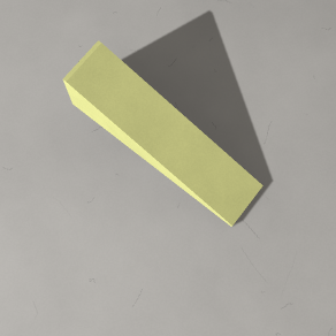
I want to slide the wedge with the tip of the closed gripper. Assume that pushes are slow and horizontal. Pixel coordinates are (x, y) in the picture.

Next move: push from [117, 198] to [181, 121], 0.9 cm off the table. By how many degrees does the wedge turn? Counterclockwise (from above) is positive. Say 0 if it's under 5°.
40
